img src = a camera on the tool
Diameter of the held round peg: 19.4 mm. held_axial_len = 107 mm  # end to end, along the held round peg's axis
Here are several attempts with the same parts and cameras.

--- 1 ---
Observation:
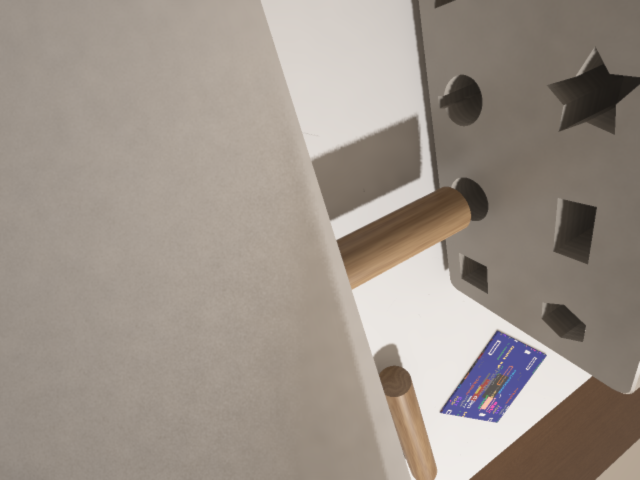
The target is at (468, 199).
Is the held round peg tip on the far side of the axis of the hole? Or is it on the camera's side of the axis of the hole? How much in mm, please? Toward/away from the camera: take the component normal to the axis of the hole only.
0 mm
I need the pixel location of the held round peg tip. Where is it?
(452, 208)
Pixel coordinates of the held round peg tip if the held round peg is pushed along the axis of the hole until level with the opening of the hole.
(468, 199)
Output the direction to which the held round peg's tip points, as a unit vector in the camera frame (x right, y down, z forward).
[0.87, -0.43, 0.22]
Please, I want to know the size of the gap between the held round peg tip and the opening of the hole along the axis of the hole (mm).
9 mm

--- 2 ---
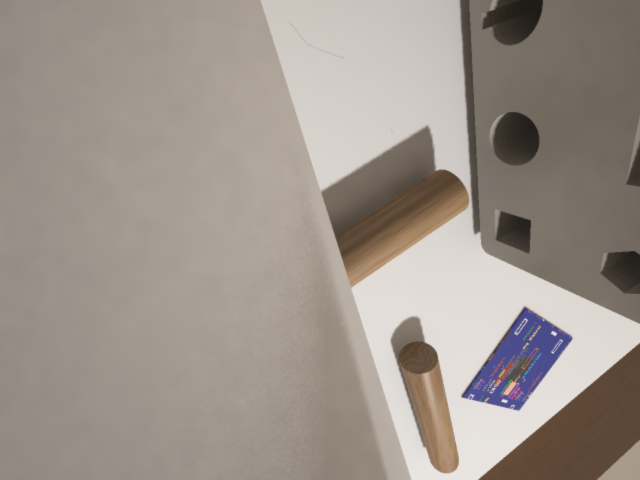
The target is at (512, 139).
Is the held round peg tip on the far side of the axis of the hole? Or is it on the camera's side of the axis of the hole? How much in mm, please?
far side, 16 mm
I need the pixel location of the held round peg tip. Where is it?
(449, 190)
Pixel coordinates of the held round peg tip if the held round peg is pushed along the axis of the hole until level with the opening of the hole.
(489, 170)
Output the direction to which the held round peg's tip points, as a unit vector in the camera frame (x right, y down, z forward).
[0.83, -0.53, 0.16]
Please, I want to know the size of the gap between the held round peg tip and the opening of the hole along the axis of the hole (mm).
21 mm

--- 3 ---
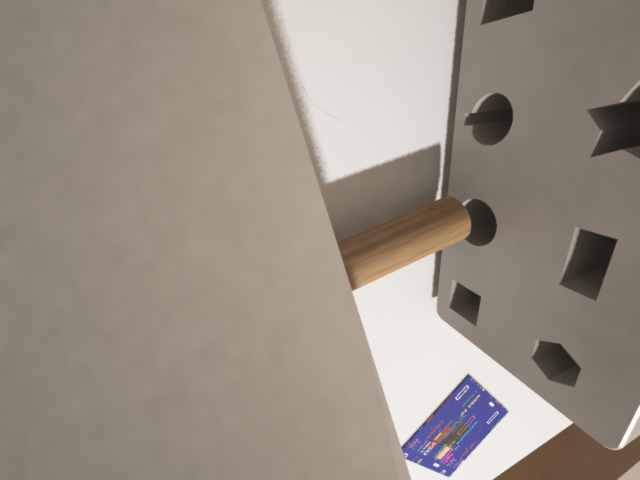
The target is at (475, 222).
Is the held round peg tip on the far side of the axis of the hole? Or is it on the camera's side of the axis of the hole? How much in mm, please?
far side, 5 mm
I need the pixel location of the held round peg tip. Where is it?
(452, 218)
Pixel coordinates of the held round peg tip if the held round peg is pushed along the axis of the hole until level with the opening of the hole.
(463, 215)
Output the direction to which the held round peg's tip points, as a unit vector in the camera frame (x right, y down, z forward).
[0.89, -0.37, 0.26]
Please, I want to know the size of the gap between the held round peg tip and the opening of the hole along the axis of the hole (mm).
6 mm

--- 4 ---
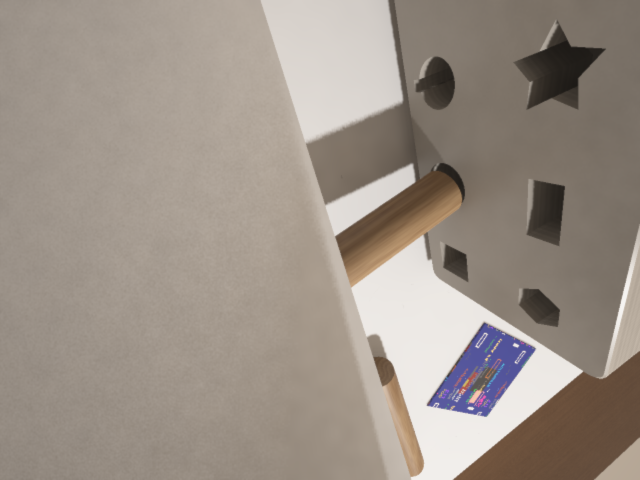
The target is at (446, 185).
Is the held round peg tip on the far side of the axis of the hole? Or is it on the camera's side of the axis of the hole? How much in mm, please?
far side, 1 mm
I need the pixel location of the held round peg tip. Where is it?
(442, 191)
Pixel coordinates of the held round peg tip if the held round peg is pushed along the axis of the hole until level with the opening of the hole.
(446, 189)
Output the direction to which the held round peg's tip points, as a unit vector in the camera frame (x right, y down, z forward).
[0.81, -0.54, 0.25]
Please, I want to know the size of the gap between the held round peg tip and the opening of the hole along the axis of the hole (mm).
2 mm
